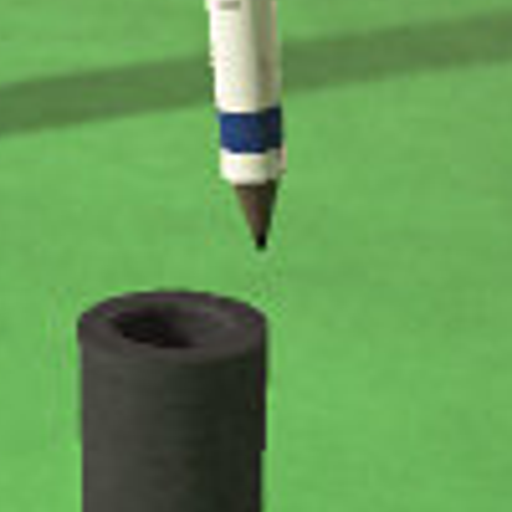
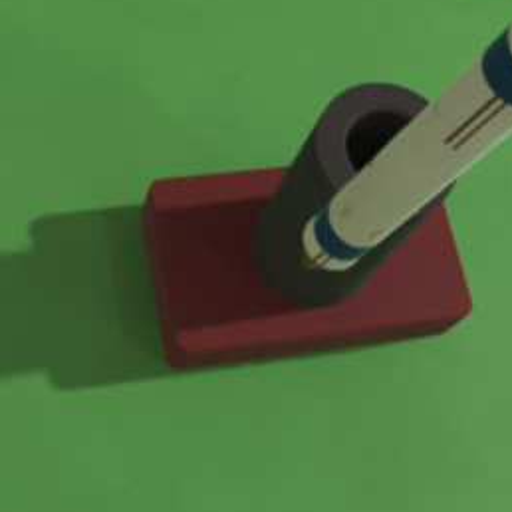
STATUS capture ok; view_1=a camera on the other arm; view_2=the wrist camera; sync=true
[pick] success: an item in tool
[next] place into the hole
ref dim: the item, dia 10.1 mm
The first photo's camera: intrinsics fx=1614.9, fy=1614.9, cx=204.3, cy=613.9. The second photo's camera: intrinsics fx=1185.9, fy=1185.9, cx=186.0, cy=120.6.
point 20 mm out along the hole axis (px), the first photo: (174,191)
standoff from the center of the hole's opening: 0.2 cm
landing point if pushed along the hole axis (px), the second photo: (300,270)
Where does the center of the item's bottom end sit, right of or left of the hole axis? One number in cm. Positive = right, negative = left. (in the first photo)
1.3
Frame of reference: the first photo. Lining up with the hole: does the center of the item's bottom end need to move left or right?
left
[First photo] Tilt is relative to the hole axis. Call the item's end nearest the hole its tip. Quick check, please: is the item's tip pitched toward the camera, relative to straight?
No
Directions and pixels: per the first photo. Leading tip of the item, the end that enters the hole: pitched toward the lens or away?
Away
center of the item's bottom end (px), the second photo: (303,267)
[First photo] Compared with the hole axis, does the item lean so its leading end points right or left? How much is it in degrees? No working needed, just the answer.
right, 6 deg
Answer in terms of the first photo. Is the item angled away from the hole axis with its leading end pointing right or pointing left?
right
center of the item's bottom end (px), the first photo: (261,250)
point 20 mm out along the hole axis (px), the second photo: (424,101)
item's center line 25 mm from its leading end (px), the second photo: (360,216)
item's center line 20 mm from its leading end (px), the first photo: (251,128)
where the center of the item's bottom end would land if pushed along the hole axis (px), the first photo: (261,260)
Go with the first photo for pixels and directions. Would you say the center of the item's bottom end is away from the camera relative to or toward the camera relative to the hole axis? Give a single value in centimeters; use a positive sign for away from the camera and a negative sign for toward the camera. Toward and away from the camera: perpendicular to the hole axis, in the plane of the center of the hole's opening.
2.9
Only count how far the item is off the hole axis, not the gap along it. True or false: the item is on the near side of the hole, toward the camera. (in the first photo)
False
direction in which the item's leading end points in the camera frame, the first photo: [0.10, 0.83, 0.55]
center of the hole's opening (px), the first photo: (173,324)
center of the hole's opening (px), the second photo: (388,148)
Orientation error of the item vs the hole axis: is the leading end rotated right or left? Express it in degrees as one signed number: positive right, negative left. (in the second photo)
-7
